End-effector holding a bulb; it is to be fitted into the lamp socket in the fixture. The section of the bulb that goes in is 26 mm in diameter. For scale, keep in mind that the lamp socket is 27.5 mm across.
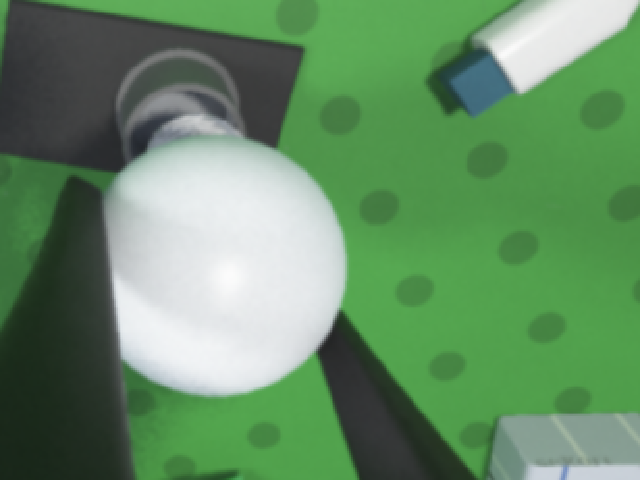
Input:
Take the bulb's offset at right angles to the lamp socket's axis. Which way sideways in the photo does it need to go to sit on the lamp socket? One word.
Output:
left
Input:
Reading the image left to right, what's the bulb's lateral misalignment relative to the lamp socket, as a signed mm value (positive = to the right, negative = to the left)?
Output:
+1.7 mm
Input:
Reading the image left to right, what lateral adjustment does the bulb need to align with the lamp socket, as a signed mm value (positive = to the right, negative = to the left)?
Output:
-1.7 mm
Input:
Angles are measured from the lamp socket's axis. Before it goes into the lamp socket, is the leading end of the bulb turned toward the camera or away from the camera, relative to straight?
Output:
away
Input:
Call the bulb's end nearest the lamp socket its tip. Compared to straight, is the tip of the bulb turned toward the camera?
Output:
No
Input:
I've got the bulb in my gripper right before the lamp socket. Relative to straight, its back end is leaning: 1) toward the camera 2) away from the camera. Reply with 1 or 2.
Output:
1
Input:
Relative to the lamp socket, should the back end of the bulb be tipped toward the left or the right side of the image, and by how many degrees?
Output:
Toward the right side, 2 degrees
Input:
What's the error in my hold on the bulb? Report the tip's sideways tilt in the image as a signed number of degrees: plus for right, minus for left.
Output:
2°
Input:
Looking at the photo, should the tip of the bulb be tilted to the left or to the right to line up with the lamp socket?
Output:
To the left.
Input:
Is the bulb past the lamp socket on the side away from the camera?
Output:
Yes
